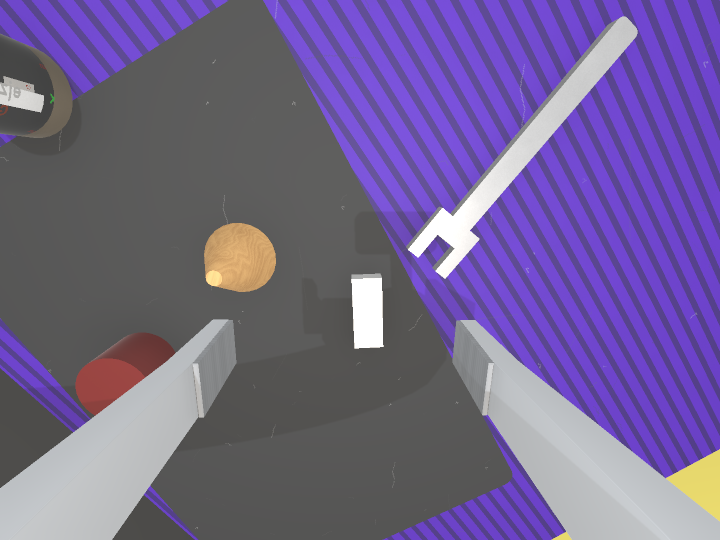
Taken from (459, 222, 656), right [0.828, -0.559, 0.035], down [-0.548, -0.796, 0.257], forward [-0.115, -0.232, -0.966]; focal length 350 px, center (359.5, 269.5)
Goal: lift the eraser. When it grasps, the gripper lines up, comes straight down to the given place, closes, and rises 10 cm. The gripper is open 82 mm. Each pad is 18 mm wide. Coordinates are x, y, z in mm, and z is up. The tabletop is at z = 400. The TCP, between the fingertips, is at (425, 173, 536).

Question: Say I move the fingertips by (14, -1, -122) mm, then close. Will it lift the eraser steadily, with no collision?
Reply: No.

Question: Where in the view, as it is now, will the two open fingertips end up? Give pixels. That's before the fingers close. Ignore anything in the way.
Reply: (305, 253) and (421, 254)
